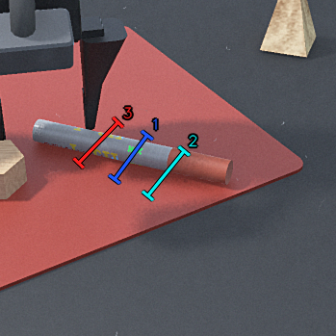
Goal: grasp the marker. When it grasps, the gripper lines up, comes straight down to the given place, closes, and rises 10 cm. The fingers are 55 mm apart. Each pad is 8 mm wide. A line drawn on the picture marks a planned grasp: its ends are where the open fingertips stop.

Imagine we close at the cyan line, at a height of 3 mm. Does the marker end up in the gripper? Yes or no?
Yes
